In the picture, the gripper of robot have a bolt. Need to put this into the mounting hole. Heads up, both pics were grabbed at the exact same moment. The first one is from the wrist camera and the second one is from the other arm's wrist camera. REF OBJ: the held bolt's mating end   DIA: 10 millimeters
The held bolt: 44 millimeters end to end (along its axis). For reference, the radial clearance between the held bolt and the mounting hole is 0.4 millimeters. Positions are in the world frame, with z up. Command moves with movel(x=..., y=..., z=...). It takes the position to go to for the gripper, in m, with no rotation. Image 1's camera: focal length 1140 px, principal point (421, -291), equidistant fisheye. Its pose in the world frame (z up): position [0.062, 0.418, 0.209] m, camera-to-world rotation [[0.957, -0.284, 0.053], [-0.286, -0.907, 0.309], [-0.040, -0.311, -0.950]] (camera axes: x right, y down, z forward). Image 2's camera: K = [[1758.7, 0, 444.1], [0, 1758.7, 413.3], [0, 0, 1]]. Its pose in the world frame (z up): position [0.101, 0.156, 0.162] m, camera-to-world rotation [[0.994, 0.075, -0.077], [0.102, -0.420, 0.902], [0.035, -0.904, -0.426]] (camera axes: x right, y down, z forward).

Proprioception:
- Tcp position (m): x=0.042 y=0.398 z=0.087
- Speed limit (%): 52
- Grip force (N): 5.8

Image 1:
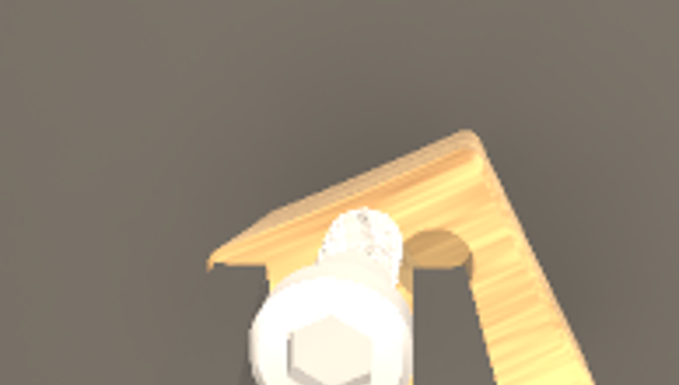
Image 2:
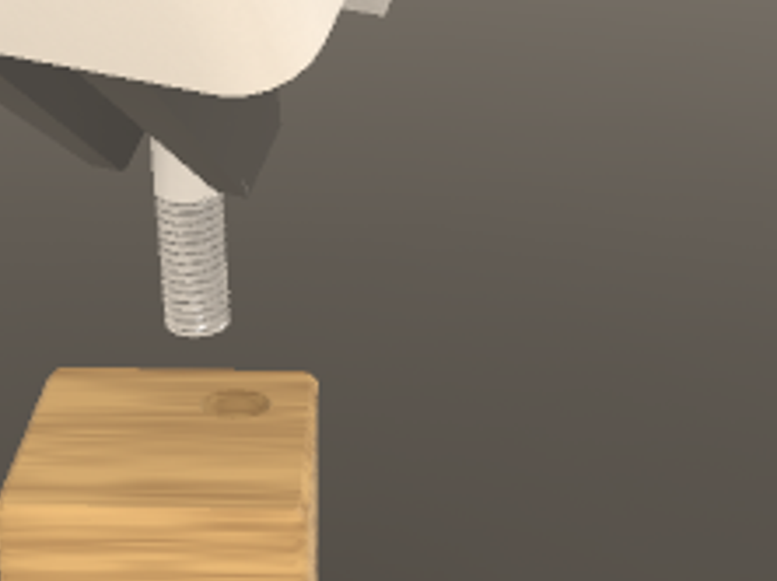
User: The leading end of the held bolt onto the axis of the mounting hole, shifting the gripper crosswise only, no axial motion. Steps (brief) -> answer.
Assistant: Now at x=0.042 y=0.398 z=0.087
Move by x=0.007 y=-0.007 z=0.000
x: 0.042 + 0.007 = 0.049
y: 0.398 - 0.007 = 0.391
z: 0.087 + 0.000 = 0.087
Answer: movel(x=0.049, y=0.391, z=0.087)
